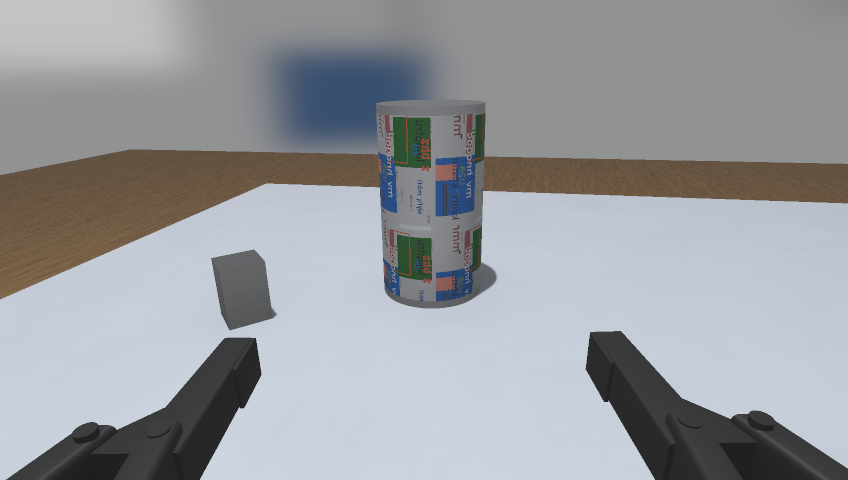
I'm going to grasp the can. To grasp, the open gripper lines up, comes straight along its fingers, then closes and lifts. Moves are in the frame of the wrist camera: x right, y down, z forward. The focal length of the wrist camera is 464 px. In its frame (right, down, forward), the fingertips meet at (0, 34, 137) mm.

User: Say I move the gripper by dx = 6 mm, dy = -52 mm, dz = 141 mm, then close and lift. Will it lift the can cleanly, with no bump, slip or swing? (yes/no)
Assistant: no

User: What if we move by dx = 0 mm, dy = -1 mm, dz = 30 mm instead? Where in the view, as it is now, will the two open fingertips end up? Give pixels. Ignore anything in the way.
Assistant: (288, 332) and (558, 328)

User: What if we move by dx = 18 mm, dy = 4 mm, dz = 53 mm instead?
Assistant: (349, 334) and (586, 330)

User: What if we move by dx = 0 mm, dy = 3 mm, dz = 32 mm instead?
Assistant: (290, 341) and (556, 337)

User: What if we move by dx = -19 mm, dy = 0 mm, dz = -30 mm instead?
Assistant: (128, 388) and (549, 381)

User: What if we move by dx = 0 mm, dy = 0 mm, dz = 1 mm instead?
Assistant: (260, 355) and (586, 349)
